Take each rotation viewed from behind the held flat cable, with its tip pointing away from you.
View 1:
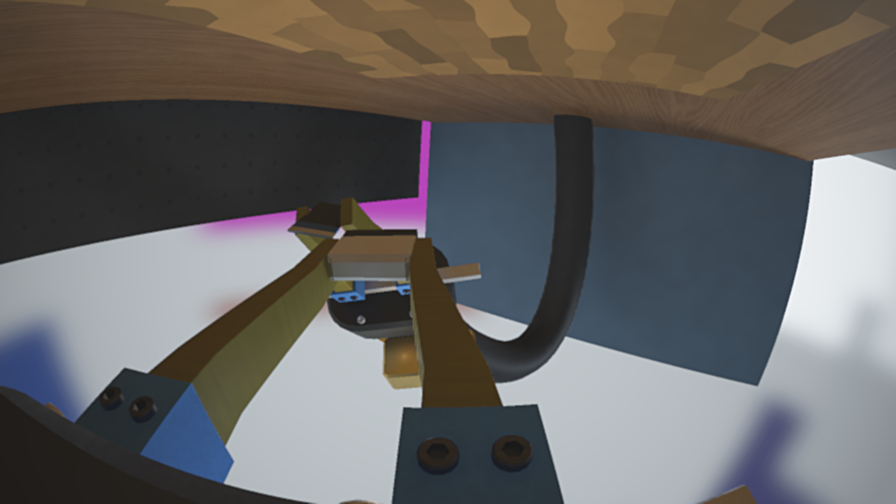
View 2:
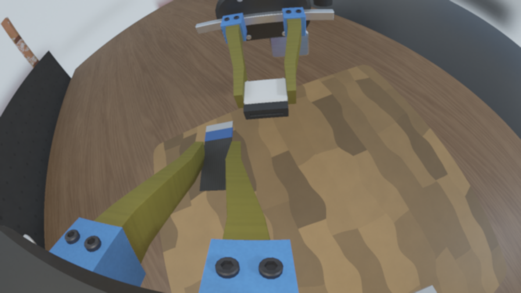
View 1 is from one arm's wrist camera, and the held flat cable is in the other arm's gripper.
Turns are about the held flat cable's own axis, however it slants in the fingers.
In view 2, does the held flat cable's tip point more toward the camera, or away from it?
away
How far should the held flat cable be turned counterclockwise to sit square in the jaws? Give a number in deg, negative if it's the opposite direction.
-19
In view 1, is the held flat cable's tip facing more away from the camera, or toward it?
toward
